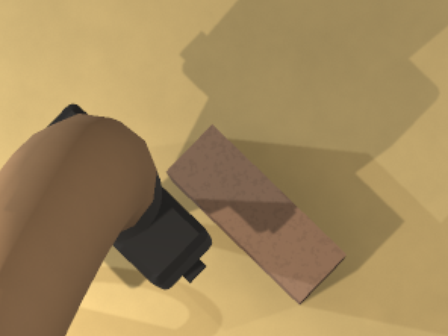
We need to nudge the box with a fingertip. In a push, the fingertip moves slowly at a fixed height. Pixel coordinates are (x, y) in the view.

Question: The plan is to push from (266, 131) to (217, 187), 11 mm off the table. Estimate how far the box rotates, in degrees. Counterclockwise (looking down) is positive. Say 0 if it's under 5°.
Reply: 24
